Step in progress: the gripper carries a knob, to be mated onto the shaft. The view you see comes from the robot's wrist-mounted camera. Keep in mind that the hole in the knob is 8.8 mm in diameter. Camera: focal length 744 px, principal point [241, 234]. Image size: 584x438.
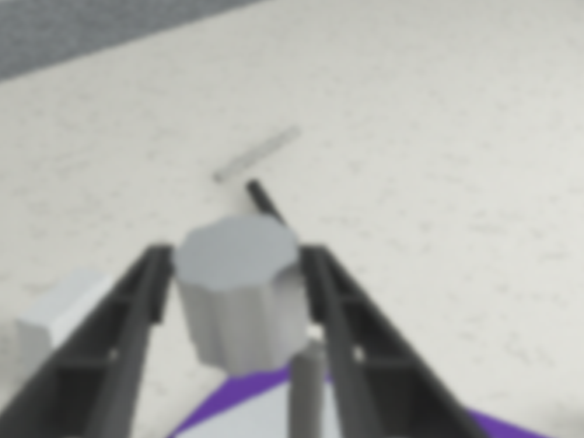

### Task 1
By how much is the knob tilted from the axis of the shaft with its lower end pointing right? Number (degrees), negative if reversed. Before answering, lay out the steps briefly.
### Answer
Lower end at [250, 333]
20 mm back along its center line: [235, 257]
If it were straight, that would be at [249, 252]
The difference has a component of 13.0 px left
At about 5.06 px/mm, that's 13.0 / 5.06 = 2.6 mm
Its tail end leans asin(2.6 / 20) = 7° that way, so its lower end points right
So: 7

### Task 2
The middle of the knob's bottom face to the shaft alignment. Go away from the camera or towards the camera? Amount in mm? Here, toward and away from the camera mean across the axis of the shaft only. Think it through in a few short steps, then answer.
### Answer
Lower end at [250, 333], shaft at [308, 346]
Gap along the axis ≈ 5.5 mm
Pushed straight on, it lands at [250, 354]
Its miss has a component of 9.7 px towards the camera
Scale that way ≈ 2.88 px/mm
Offset = 9.7 / 2.88 = 3.4 mm
So: 3.4 mm away

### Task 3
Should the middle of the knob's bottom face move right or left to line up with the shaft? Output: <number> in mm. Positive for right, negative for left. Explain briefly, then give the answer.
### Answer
Lower end at [250, 333], shaft at [308, 346]
Gap along the axis ≈ 5.5 mm
Pushed straight on, it lands at [250, 354]
Its miss has a component of 57.6 px left
Scale that way ≈ 4.63 px/mm
Offset = 57.6 / 4.63 = 12.4 mm
So: 12.4

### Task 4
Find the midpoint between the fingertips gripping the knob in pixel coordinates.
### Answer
[237, 253]

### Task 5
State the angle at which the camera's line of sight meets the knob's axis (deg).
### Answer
49

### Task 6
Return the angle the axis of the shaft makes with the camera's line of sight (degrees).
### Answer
52

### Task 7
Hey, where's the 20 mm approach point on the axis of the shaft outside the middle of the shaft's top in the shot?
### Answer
[310, 267]

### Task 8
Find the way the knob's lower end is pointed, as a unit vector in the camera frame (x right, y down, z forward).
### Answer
[0.15, 0.82, 0.55]
